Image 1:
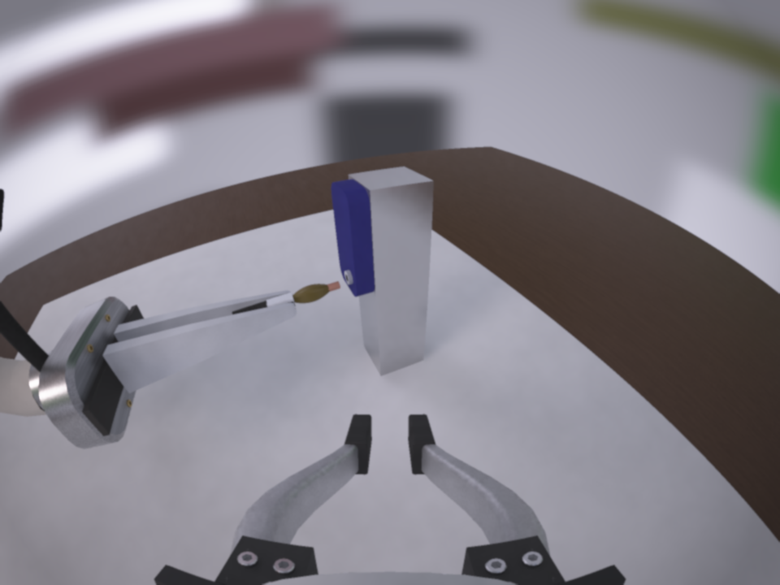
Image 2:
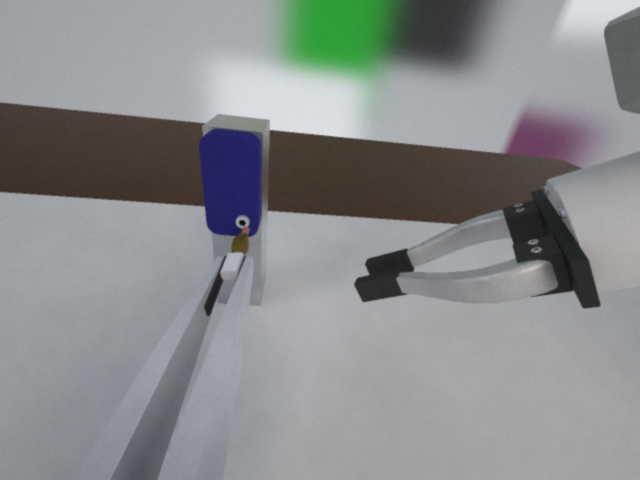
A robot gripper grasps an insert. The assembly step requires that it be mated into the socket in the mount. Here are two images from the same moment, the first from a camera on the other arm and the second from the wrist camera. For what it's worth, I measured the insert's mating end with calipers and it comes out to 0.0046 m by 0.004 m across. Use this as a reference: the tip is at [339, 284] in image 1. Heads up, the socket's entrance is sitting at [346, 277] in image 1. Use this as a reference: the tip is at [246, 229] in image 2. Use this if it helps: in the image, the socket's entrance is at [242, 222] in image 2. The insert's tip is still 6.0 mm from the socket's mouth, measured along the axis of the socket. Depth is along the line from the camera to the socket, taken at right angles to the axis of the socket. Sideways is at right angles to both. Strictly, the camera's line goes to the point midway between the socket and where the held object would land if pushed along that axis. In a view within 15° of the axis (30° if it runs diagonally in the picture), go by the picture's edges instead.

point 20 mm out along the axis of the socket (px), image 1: [315, 286]
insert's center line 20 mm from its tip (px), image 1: [307, 294]
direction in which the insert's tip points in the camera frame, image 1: [0.92, -0.30, 0.27]
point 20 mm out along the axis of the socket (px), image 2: [236, 239]
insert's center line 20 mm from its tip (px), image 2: [239, 247]
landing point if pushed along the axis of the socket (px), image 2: [248, 224]
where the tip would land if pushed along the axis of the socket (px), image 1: [348, 282]
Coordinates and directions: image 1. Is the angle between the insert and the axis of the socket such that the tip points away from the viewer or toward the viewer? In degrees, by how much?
3.1° toward
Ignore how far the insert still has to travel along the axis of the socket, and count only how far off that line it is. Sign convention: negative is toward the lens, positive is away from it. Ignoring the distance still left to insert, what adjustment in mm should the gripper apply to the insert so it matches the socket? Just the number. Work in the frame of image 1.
2.5
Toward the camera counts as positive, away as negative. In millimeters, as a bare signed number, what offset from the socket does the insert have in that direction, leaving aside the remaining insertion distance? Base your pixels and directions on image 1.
2.5
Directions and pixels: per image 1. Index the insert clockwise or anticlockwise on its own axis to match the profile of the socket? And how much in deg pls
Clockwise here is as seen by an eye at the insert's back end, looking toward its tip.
Unclear from this view: probably between 31.0° clockwise and 5.0° anticlockwise. A closer look or another angle would help.
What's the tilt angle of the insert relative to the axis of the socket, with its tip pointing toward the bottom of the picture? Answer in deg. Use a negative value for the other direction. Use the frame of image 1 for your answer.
-1.9
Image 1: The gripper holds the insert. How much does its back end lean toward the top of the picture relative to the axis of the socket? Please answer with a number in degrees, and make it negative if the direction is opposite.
-1.9
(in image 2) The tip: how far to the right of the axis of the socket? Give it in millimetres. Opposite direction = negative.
3.7
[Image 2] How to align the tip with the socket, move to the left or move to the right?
left
